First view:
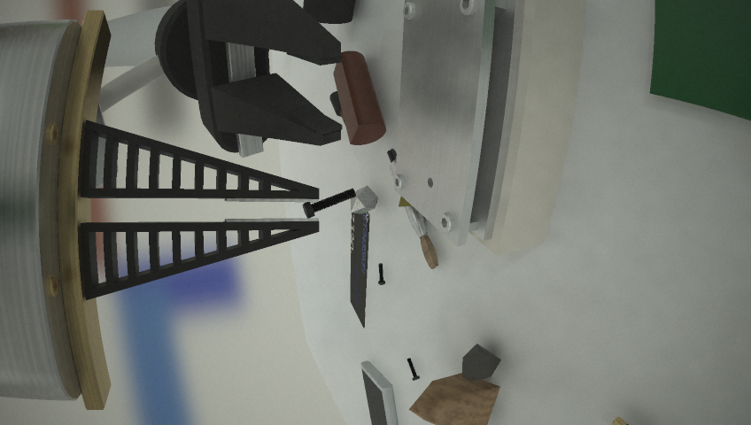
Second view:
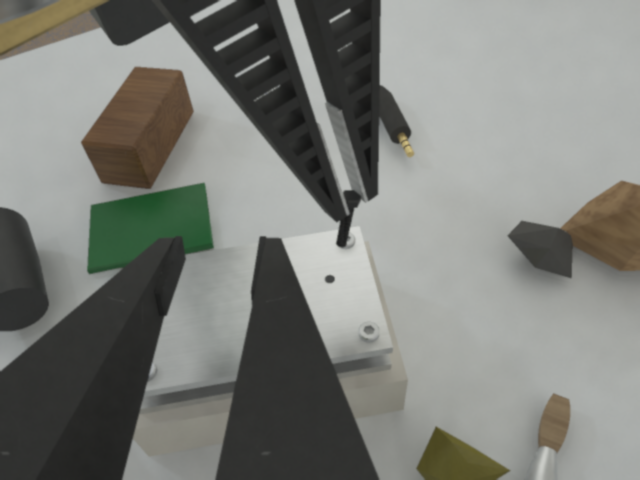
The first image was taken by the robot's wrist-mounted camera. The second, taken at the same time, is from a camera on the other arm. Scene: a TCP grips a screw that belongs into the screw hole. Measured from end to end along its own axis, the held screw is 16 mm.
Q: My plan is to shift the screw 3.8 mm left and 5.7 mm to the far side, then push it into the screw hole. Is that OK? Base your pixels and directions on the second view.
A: Not yet. Swing the screw's rear end 10.9° left and 7.6° to the near side, pivoting on its leading end. Then make that move, and slide it straight in.
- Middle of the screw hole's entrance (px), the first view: [430, 182]
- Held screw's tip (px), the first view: [353, 192]
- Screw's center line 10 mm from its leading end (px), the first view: [324, 203]
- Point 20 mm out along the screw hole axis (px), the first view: [371, 189]
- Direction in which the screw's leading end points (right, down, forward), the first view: [0.87, -0.36, 0.34]
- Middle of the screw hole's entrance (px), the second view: [329, 279]
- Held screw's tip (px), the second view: [341, 244]
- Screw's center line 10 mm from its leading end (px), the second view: [347, 215]
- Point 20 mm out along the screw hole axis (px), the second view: [326, 236]
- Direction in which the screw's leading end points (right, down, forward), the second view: [-0.13, 0.73, 0.67]
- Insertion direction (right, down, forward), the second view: [0.06, 0.63, 0.77]
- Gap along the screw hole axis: 23.5 mm
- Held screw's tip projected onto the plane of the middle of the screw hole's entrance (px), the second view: [343, 294]
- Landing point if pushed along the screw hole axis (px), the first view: [420, 184]
